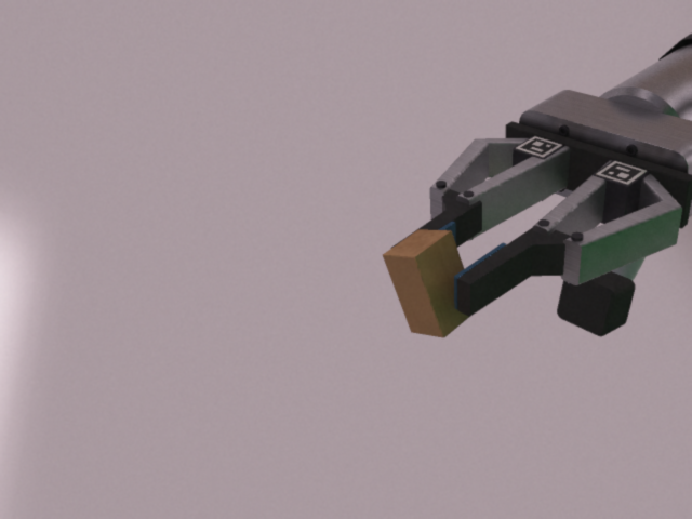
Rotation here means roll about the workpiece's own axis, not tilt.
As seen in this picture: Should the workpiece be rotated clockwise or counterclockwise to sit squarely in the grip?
clockwise

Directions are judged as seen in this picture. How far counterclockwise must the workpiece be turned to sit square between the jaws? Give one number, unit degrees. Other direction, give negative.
-19.5

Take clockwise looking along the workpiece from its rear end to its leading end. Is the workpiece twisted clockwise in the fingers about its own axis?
yes
